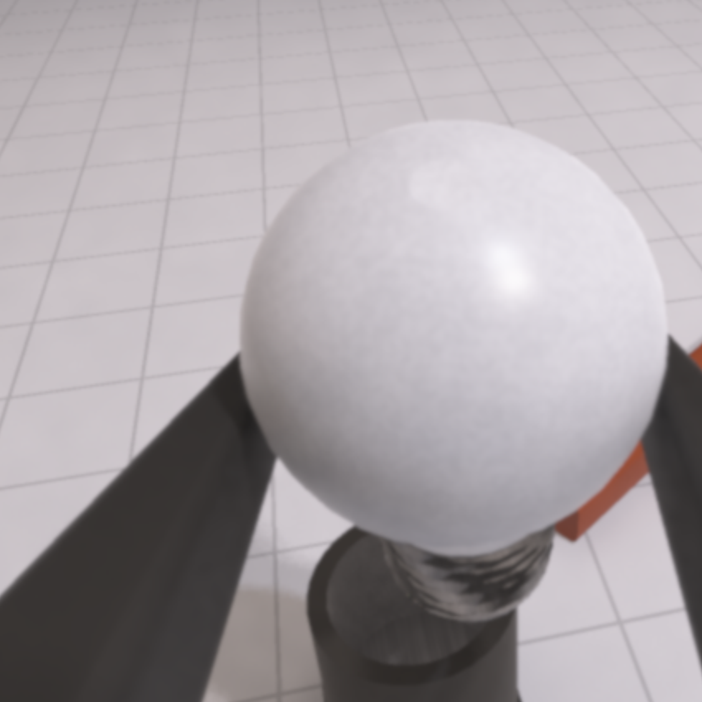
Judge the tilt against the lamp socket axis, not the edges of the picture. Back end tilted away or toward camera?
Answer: toward
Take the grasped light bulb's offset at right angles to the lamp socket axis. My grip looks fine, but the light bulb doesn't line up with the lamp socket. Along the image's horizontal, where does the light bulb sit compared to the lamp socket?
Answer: To the right of it.
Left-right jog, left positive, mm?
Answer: 9 mm
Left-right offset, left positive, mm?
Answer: -9 mm
